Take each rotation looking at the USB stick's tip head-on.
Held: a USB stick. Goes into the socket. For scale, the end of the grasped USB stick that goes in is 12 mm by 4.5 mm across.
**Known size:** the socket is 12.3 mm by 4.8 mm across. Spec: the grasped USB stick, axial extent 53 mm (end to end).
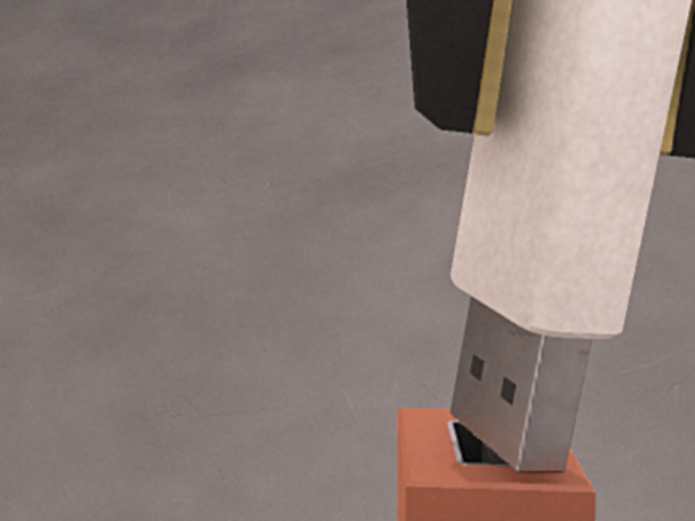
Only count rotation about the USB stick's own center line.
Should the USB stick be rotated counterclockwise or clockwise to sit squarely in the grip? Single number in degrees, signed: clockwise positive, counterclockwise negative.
-23.4
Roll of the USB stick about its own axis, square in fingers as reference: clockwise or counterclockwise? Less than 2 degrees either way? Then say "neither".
Clockwise
